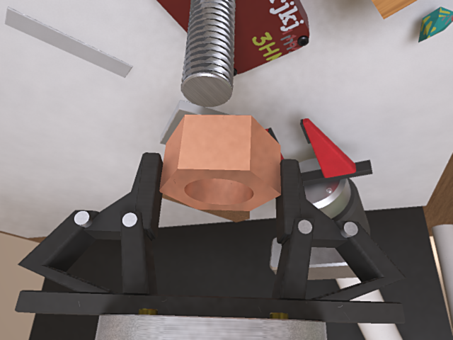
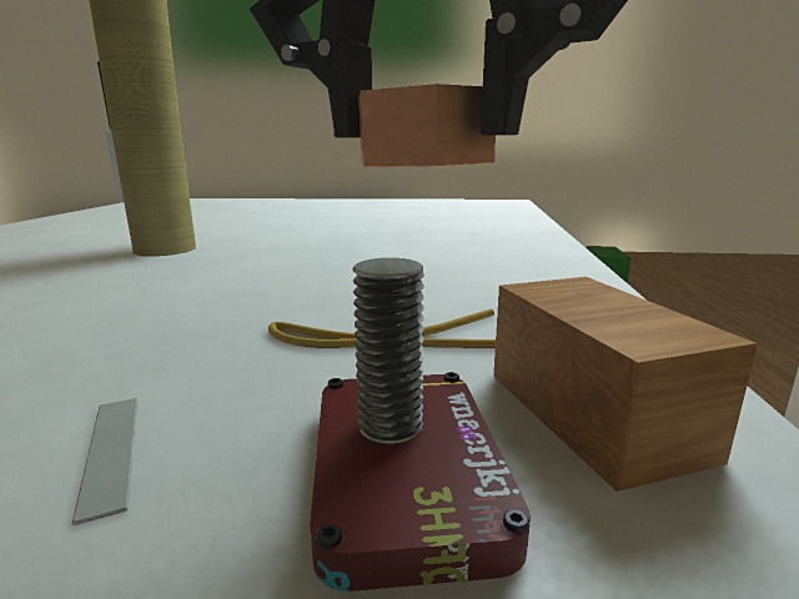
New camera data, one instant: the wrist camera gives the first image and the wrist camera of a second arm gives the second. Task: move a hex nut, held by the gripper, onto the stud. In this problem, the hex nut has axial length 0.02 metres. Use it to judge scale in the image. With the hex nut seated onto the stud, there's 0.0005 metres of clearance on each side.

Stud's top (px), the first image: x=206, y=92
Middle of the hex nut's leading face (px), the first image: x=222, y=143
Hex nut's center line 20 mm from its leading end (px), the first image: x=219, y=191
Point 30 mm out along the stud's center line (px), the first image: x=202, y=150
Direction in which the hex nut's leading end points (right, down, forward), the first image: [0.05, -0.90, 0.42]
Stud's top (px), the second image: x=388, y=265
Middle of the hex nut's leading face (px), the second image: x=424, y=163
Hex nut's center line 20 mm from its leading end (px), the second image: x=423, y=94
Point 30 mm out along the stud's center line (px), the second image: x=386, y=170
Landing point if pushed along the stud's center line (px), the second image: x=423, y=262
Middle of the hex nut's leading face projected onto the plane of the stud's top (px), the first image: x=225, y=79
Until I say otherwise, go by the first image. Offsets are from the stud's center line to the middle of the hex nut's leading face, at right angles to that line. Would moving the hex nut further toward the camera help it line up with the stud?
No
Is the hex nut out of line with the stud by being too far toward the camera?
Yes
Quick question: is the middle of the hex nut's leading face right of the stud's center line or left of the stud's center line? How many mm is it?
Right, 8 mm
